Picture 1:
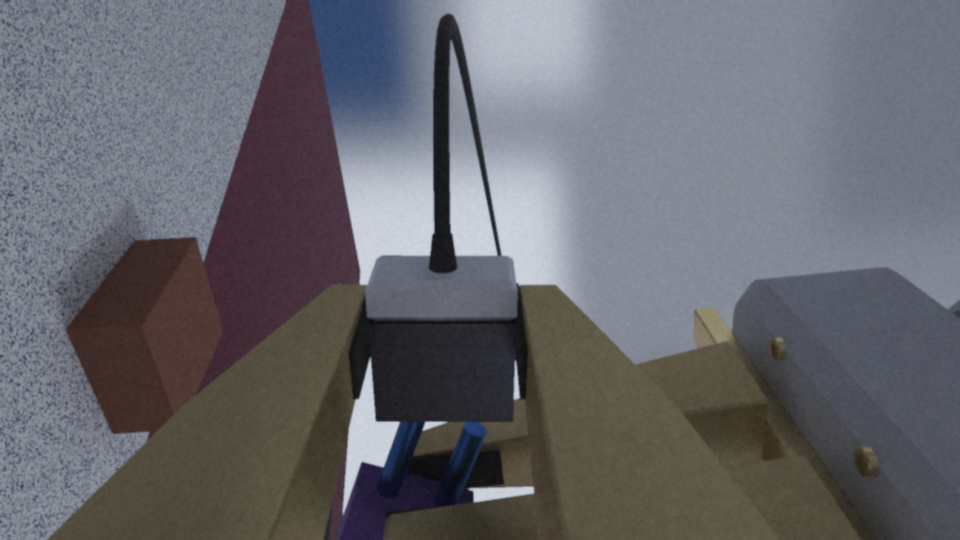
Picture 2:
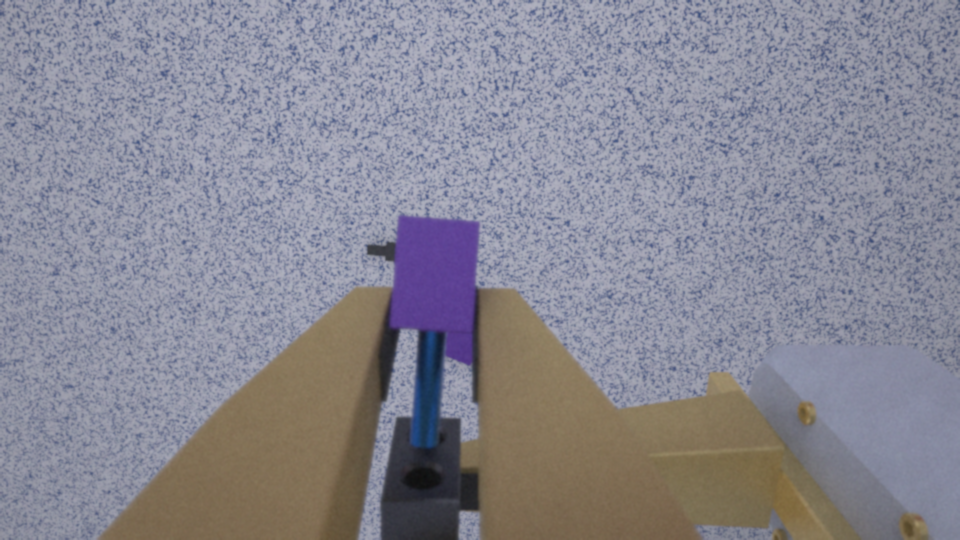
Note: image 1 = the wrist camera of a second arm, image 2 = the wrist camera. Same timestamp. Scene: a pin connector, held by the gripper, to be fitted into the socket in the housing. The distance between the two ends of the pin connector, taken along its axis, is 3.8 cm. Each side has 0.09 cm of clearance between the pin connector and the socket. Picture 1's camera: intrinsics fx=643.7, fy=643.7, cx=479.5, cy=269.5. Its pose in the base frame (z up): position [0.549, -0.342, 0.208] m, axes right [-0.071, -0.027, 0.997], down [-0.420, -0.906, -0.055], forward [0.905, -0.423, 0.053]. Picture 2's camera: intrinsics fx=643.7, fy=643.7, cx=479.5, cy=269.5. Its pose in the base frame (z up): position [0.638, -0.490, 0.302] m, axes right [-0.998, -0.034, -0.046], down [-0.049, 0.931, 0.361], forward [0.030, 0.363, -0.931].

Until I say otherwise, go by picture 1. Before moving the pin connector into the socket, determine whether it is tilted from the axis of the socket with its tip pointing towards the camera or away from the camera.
Away
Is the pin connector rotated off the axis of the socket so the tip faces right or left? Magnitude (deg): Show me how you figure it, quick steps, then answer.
Tip at (446,420)
20 mm back along its center line: (415,498)
If it were straight, that would be at (447,498)
The difference has a component of 31.9 px left
At about 4.9 px/mm, that's 31.9 / 4.9 = 6.5 mm
Its back end leans asin(6.5 / 20) = 19° that way, so its tip points right
Answer: 19 deg right
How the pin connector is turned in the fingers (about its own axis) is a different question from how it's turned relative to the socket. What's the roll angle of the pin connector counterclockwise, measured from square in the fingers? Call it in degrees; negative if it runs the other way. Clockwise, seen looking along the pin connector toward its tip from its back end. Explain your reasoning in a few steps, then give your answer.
Across its tip, its midline runs from (405,408) to (486,431)
Square in the fingers, that would run from (405,409) to (486,431)
So it's rolled about 1° counterclockwise
Answer: 1
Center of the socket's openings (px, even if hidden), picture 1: (445,401)
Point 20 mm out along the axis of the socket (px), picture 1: (447,482)
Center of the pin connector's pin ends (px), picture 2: (425,433)
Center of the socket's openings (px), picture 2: (424,453)
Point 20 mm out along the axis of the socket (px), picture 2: (425,354)
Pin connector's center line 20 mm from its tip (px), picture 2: (434,321)
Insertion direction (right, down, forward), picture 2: [-0.04, 0.94, 0.33]
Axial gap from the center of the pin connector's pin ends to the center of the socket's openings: 4.2 mm
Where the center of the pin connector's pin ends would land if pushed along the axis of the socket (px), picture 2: (425,453)
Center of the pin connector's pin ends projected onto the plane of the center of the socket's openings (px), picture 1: (445,402)
